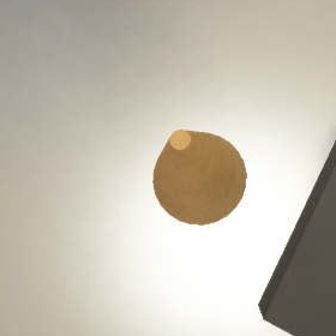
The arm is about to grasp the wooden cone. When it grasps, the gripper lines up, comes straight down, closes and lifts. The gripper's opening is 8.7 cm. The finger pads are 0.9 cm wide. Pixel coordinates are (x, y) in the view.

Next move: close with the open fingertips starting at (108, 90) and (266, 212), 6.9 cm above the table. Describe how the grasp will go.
It's held firmly, and lifts cleanly.
